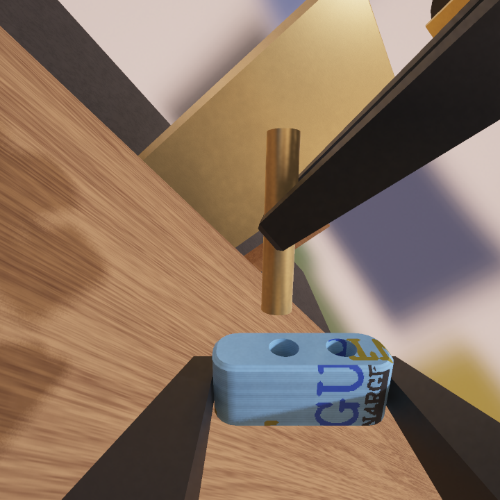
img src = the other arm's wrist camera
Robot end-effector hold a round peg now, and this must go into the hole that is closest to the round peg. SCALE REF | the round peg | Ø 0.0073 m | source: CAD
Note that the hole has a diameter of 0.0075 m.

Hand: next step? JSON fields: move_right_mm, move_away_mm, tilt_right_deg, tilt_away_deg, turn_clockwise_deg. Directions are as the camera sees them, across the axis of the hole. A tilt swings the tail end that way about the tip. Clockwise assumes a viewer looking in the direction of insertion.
{"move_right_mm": 2.2, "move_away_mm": 0.0, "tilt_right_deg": 0, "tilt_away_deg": -7, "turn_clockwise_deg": 0}
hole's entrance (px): x=283, y=347
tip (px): x=276, y=309
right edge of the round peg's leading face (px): x=291, y=310
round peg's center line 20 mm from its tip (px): x=279, y=226
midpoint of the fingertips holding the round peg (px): x=269, y=229
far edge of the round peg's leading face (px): x=276, y=304
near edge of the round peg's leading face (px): x=275, y=315
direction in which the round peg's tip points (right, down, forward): [-0.02, 0.98, 0.18]
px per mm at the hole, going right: 4.0
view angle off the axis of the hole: 55 deg
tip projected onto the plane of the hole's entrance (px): x=275, y=346
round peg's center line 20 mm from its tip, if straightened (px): x=278, y=227
